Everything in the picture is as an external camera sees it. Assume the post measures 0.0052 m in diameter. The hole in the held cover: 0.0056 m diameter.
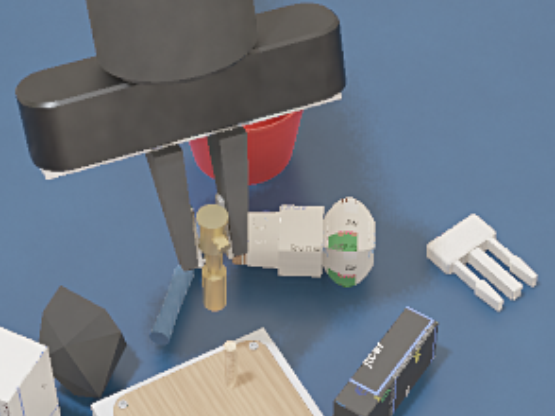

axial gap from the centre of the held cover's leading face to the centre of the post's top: 5.3 mm
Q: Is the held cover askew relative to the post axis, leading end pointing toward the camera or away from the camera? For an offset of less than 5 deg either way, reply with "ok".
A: ok
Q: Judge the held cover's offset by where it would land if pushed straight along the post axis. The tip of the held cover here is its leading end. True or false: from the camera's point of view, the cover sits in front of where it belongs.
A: False
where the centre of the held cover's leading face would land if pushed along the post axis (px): (215, 309)
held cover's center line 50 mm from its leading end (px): (212, 226)
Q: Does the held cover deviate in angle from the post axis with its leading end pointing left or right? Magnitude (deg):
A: left, 1 deg
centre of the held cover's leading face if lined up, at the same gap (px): (229, 338)
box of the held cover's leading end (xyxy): [203, 292, 226, 311]
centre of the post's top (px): (229, 346)
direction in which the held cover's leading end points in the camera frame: [0.00, 0.63, 0.78]
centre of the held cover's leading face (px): (215, 301)
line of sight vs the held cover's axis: 36 deg
